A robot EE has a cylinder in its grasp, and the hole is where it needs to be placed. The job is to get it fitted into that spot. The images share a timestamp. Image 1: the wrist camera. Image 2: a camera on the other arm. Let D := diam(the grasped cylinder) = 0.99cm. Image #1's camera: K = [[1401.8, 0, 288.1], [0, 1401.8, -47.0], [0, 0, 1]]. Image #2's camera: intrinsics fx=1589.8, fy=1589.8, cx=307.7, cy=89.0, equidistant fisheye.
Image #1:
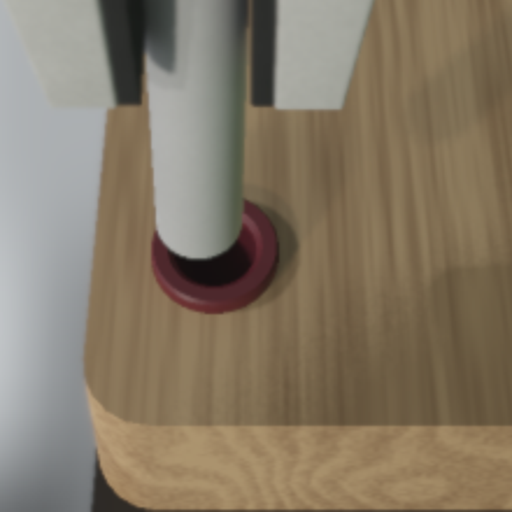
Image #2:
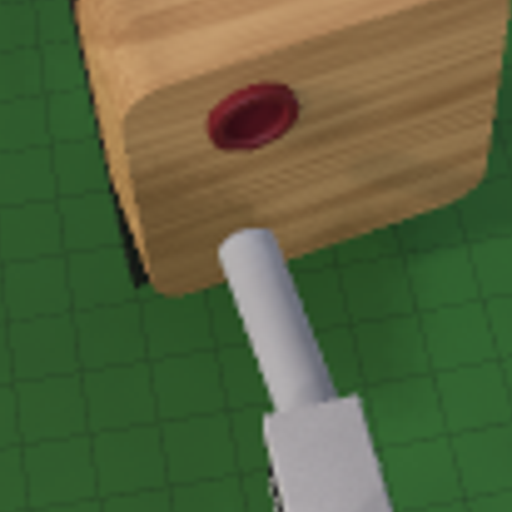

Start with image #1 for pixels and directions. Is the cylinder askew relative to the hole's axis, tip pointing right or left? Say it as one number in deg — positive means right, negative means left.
-0.8
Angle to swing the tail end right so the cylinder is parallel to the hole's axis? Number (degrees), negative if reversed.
-0.8
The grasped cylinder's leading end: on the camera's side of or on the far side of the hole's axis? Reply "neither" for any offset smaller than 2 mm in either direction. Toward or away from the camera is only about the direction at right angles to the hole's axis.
camera's side
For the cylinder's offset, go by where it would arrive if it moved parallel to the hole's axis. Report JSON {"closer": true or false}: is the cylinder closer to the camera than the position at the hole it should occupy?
{"closer": true}
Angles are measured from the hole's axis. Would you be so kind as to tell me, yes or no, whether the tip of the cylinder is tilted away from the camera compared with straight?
Yes
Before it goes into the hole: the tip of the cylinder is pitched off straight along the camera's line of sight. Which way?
Away from the lens
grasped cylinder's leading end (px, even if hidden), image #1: (199, 223)
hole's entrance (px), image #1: (215, 245)
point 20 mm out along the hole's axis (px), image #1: (212, 161)
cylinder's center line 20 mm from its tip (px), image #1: (198, 127)
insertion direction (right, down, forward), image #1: [-0.02, 0.67, 0.74]
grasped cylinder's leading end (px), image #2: (245, 241)
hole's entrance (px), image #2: (256, 124)
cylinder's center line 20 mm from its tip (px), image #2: (283, 343)
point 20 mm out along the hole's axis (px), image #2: (296, 215)
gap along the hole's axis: 2.23 cm
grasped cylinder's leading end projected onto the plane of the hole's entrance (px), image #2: (201, 138)
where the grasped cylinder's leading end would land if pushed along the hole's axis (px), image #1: (203, 315)
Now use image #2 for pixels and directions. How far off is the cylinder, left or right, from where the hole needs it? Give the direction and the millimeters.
9.8 mm left
